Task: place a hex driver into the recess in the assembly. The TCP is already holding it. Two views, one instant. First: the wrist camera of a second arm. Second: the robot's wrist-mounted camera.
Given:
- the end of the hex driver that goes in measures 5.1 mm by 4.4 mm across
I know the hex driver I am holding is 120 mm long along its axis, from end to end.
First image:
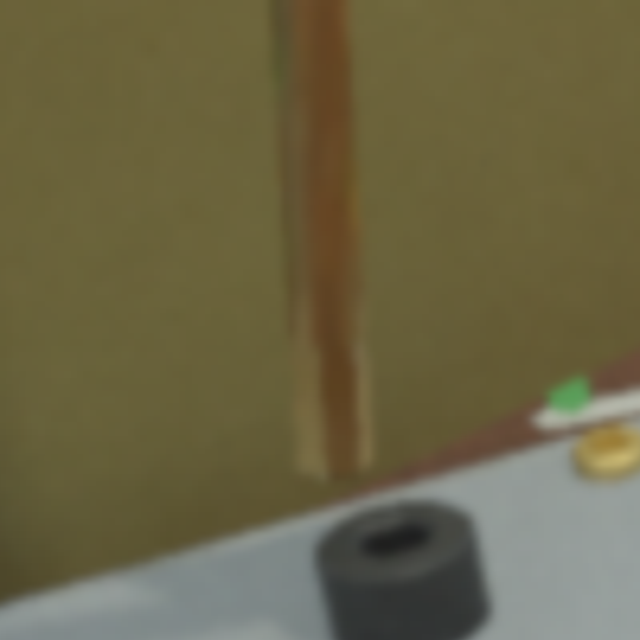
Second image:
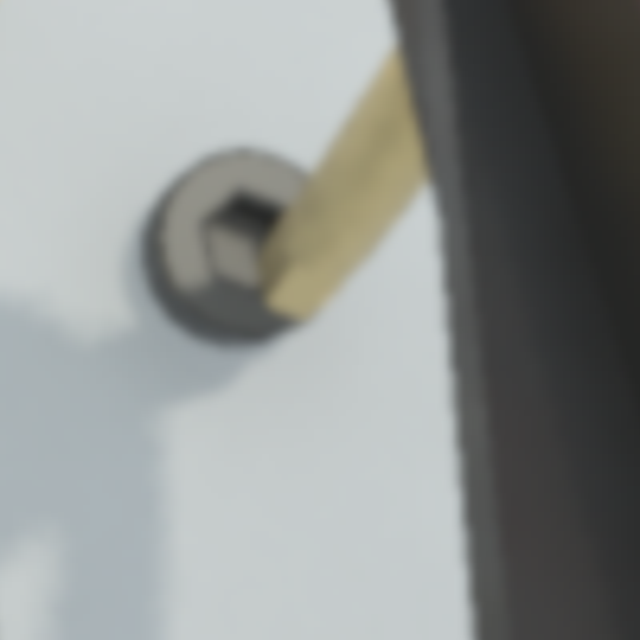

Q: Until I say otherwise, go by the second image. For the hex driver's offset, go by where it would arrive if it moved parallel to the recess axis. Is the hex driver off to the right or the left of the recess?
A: It's off to the right.
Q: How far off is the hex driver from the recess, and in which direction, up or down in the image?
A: 3.0 mm down
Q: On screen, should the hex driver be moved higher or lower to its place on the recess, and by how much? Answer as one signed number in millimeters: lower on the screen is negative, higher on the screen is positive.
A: +3.0 mm
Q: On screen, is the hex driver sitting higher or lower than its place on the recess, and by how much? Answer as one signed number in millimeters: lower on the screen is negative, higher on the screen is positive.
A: -3.0 mm
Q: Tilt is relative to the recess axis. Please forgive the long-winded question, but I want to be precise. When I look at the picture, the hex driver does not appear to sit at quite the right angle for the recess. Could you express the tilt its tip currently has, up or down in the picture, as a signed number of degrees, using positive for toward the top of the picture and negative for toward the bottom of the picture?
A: -8°
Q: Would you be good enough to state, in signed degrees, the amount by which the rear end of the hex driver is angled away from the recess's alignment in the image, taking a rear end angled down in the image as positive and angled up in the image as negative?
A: -8°
